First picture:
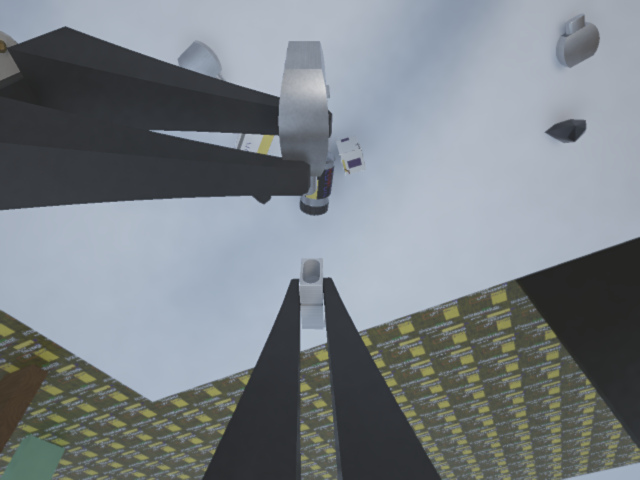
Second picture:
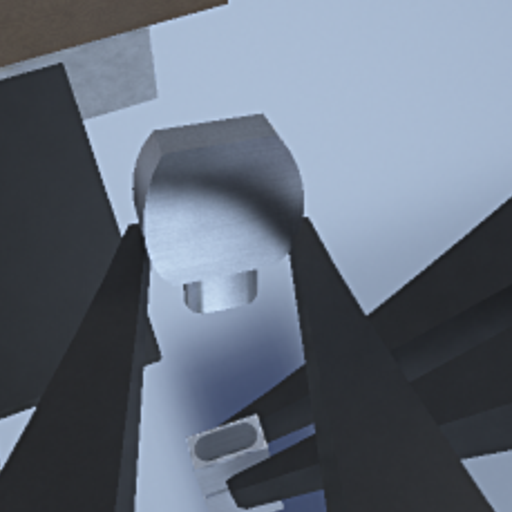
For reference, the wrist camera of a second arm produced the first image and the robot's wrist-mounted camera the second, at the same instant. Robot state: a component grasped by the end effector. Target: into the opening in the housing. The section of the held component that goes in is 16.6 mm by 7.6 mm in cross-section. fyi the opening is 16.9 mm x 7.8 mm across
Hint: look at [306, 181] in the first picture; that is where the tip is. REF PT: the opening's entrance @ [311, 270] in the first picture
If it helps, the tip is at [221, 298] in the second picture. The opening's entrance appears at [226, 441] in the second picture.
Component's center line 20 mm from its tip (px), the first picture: [305, 130]
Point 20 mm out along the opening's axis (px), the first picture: [309, 235]
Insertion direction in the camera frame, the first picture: [0.02, 0.81, 0.58]
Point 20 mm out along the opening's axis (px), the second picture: [210, 393]
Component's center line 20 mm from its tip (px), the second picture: [218, 225]
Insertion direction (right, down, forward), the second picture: [0.18, 0.80, 0.57]
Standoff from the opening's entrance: 49.4 mm
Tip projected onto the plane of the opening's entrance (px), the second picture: [257, 430]
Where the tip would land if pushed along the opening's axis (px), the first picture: [311, 283]
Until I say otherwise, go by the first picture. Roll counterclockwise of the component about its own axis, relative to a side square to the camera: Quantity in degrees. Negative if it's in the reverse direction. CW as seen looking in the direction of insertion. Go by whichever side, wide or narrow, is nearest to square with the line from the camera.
-1
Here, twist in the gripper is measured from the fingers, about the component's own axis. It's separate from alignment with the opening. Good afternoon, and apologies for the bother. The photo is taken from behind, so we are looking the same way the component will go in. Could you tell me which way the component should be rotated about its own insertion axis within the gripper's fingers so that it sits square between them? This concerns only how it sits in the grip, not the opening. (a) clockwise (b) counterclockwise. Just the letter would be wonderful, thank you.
a
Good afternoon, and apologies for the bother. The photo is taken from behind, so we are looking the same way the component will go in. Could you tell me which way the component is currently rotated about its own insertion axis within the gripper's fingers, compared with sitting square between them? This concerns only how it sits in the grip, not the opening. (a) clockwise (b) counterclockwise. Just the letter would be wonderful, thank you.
b
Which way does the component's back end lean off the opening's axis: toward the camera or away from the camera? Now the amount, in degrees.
10° toward
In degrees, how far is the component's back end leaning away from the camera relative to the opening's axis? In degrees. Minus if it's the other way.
-10
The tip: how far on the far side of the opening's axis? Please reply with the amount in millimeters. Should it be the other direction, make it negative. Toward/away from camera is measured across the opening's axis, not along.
-8.6
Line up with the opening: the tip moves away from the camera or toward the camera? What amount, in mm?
8.6 mm away
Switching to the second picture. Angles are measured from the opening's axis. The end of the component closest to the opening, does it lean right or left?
It leans left.
